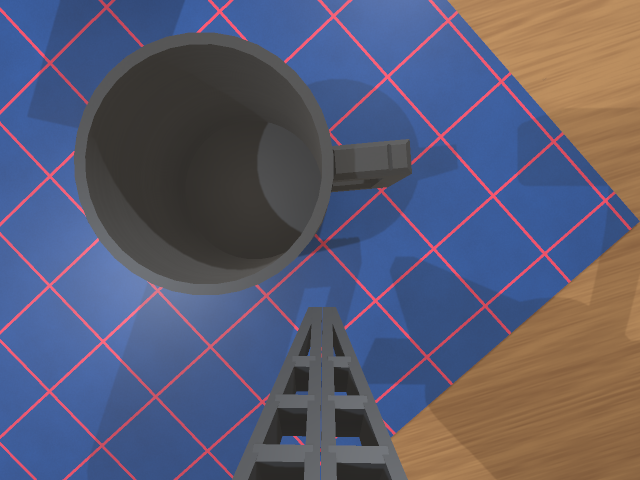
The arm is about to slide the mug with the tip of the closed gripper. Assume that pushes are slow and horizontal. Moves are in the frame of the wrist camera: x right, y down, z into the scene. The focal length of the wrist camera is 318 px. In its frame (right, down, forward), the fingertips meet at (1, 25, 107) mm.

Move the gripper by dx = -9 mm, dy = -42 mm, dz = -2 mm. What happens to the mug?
It slides, and turns counterclockwise by about 15° (seen from above).
